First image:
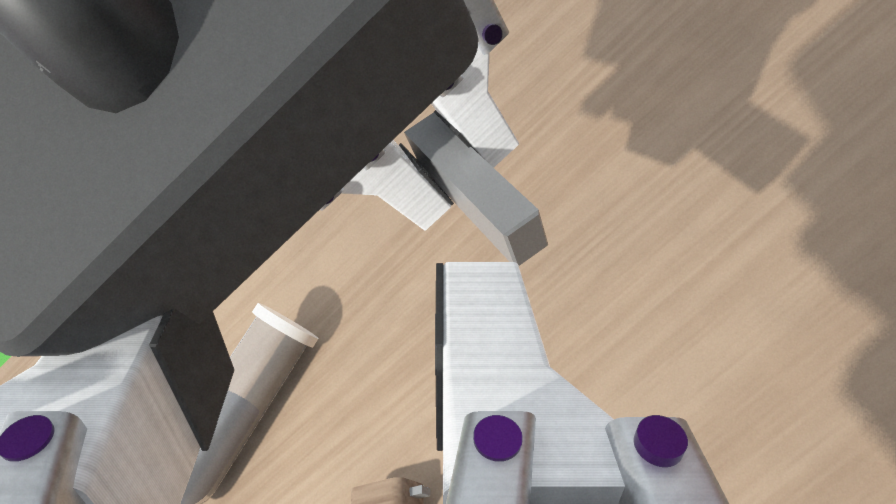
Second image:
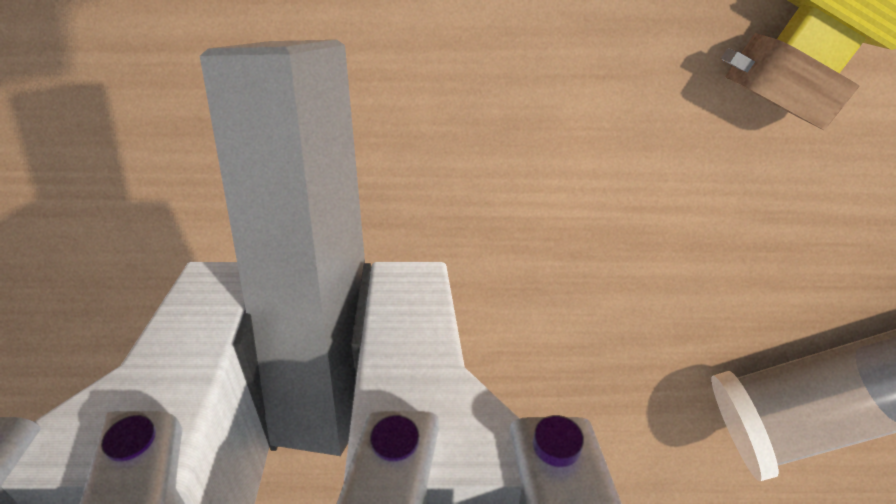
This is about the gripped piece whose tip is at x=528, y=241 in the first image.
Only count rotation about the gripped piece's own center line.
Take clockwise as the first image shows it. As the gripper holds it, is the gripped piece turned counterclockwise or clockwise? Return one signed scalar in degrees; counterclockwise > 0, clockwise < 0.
-14
